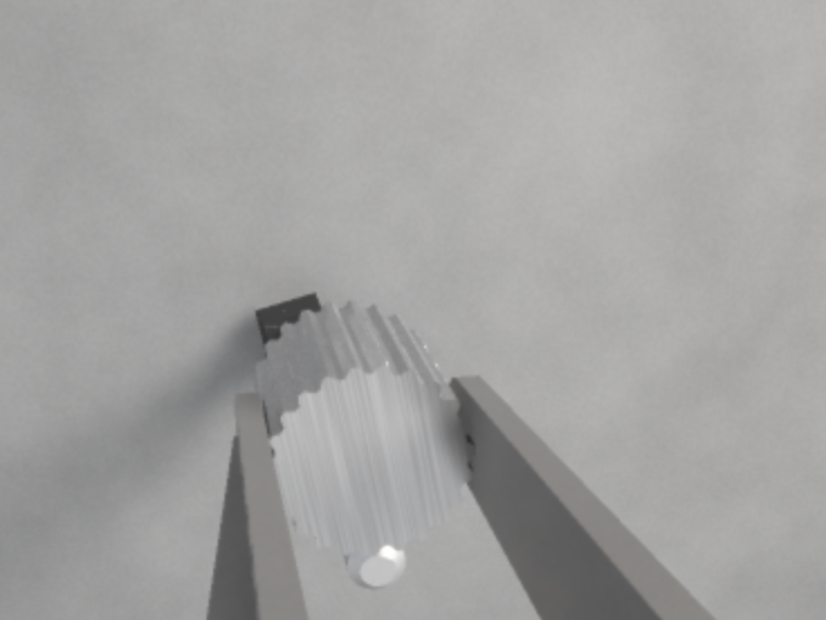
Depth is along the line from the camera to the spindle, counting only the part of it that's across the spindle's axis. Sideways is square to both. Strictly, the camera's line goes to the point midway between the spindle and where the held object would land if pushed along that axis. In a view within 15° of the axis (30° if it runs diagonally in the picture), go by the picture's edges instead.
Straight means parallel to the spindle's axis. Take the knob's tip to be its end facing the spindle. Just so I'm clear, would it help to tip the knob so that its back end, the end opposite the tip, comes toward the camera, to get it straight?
No
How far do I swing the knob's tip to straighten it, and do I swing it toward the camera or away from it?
3°, toward the camera
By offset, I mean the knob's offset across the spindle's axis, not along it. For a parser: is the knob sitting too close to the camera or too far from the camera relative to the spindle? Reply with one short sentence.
It is too close to the camera.
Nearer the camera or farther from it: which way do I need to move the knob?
Farther from it.
